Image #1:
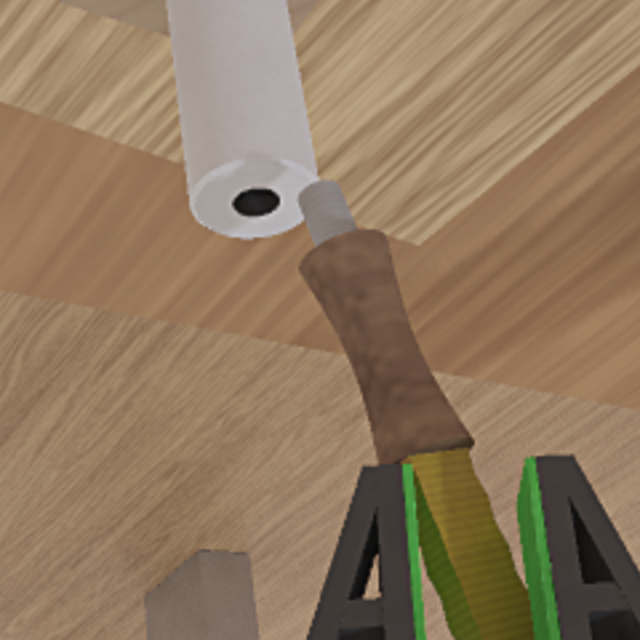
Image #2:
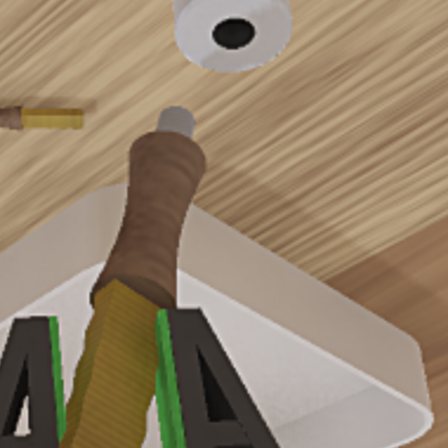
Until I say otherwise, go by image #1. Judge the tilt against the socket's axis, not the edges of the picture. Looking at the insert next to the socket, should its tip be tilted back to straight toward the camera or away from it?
Its tip should be tilted back away from the camera.
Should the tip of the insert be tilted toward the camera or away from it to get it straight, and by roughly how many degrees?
Away from the camera, 7.1°
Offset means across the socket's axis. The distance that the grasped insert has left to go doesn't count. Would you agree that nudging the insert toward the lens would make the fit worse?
Yes
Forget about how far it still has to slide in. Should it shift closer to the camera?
No
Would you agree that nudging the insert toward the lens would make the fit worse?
Yes
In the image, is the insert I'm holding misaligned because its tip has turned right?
No
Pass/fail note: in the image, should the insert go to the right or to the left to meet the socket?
To the left
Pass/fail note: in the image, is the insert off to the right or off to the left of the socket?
Off to the right
